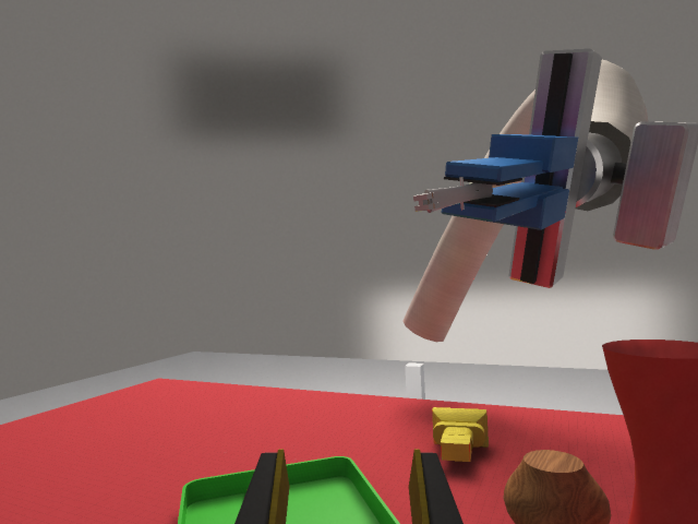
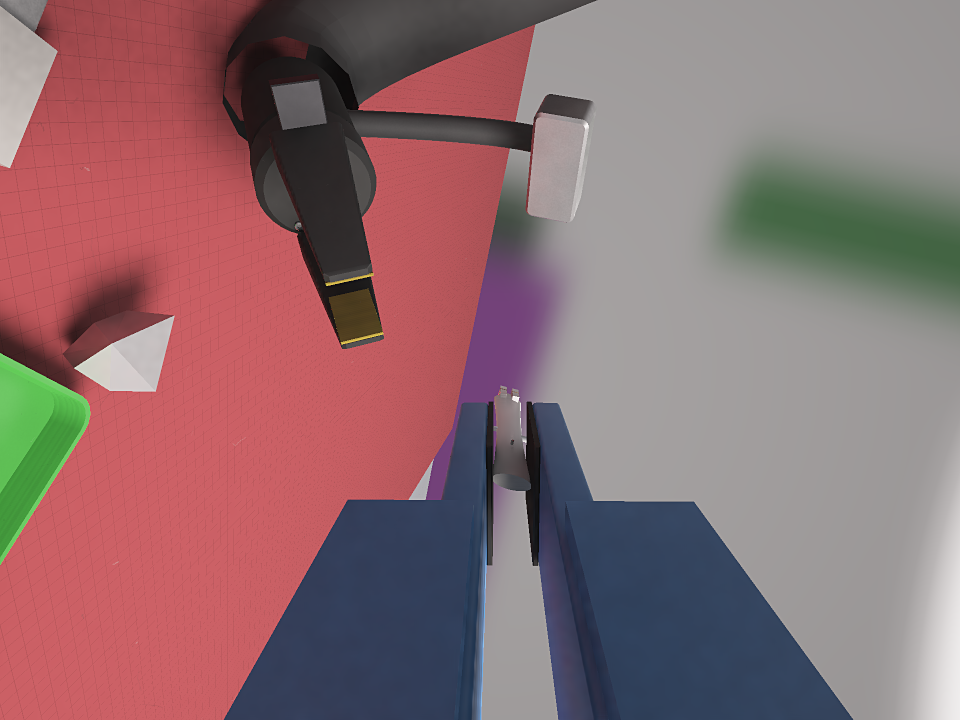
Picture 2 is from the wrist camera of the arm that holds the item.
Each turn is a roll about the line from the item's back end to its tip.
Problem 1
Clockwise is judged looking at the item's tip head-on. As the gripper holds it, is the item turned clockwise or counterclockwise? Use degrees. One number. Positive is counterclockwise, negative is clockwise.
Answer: 15
